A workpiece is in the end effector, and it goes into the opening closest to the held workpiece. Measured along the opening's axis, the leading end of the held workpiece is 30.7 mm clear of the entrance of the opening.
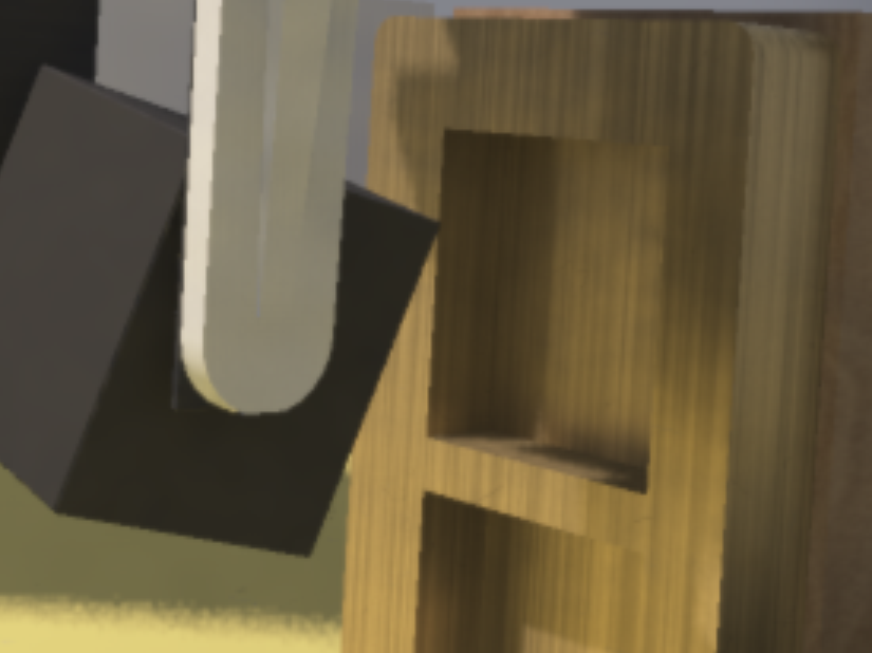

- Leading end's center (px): x=288, y=337
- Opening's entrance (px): x=539, y=301
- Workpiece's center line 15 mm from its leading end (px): x=156, y=301
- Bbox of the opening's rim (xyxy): [425, 128, 669, 495]
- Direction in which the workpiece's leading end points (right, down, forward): [0.68, 0.27, 0.68]
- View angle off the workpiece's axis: 56°
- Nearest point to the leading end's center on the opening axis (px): x=305, y=310
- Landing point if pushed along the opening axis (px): x=523, y=325
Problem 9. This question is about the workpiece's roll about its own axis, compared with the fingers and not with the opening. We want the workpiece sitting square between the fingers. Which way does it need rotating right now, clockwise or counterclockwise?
It needs rotating counterclockwise, by 11°.
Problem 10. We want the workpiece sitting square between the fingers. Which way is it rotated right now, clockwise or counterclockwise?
Right now it's rotated clockwise, by 11°.
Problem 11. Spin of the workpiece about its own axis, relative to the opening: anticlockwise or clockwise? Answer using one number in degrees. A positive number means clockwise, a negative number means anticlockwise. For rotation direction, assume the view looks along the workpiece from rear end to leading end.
10
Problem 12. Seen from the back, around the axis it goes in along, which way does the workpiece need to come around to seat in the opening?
Counterclockwise
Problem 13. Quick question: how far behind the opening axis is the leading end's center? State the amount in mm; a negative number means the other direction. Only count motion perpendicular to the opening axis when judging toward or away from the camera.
3
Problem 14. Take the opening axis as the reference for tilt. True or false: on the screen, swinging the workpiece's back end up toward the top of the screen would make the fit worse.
True
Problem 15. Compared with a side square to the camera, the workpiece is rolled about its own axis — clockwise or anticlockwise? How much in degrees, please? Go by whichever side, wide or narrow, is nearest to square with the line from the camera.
Clockwise, 9°
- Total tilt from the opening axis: 15°
